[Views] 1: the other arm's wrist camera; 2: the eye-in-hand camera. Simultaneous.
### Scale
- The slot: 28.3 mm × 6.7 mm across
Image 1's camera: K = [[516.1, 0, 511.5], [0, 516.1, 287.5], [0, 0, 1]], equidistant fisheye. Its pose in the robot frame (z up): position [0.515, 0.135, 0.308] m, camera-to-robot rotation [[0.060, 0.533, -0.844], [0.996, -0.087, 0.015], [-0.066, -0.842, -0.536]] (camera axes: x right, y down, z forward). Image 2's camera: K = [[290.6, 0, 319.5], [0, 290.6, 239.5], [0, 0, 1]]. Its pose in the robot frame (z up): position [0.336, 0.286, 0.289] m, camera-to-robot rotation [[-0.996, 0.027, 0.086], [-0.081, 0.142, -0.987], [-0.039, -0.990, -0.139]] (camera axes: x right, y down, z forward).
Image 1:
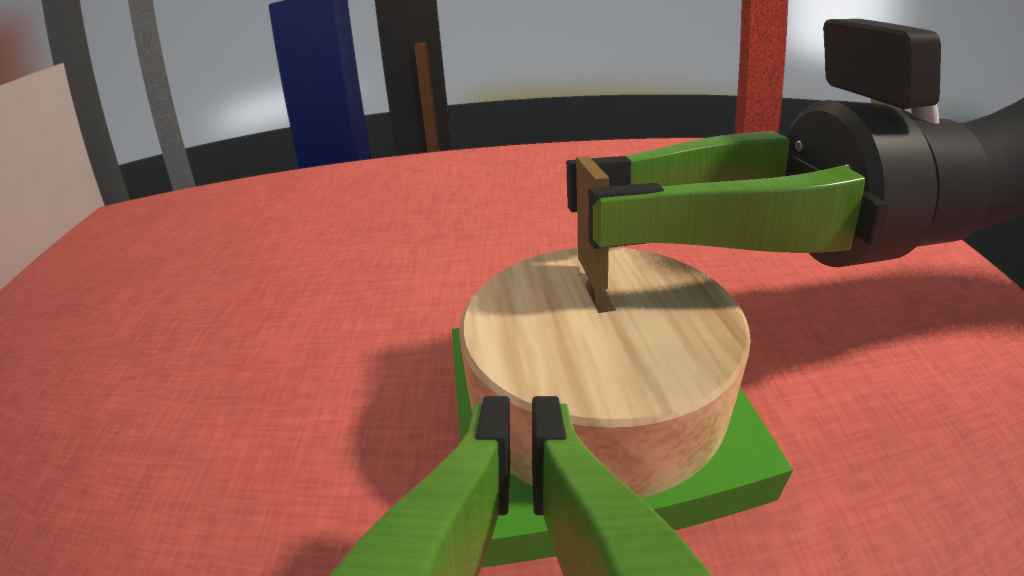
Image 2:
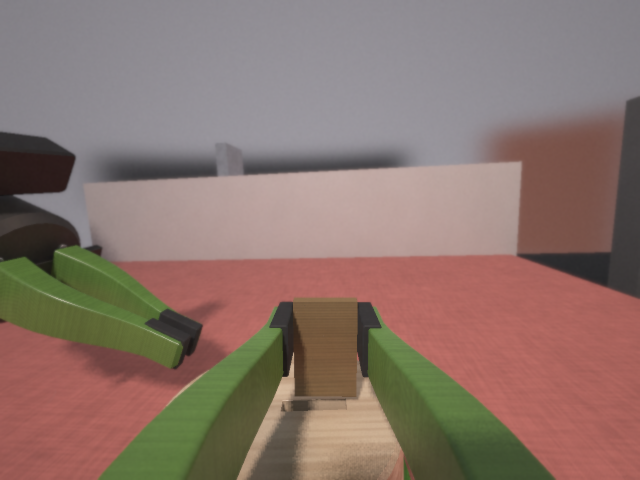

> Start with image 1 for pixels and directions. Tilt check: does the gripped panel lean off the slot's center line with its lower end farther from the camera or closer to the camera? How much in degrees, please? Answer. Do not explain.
2° closer
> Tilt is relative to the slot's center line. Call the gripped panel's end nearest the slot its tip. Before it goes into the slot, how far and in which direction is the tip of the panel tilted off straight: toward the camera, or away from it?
2° toward the camera
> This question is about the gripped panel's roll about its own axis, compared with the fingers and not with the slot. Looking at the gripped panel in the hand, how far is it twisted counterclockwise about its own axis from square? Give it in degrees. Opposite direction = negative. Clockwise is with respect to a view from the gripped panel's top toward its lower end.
0
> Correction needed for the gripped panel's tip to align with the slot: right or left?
right
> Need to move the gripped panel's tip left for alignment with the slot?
no
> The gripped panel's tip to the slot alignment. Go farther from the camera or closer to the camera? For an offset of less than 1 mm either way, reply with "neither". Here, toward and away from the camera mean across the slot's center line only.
closer
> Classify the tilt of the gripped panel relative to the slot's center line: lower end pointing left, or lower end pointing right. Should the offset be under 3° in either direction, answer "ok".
ok
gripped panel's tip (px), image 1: [592, 273]
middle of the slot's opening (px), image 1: [596, 290]
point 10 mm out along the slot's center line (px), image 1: [597, 268]
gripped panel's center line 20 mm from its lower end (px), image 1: [592, 225]
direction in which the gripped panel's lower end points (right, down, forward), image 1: [0.07, 0.86, 0.51]
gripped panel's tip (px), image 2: [325, 393]
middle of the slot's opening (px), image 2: [313, 404]
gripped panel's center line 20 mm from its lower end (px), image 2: [325, 350]
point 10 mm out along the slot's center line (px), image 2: [313, 383]
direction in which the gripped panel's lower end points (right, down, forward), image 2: [0.01, 0.99, 0.14]
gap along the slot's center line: 5.0 mm
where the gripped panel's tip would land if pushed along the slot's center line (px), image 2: [325, 403]
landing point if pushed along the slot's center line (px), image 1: [591, 284]
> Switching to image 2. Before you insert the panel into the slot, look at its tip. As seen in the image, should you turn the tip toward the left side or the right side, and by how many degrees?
The right side, 2 degrees
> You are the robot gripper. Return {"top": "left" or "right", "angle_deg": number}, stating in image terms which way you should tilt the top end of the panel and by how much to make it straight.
{"top": "left", "angle_deg": 2}
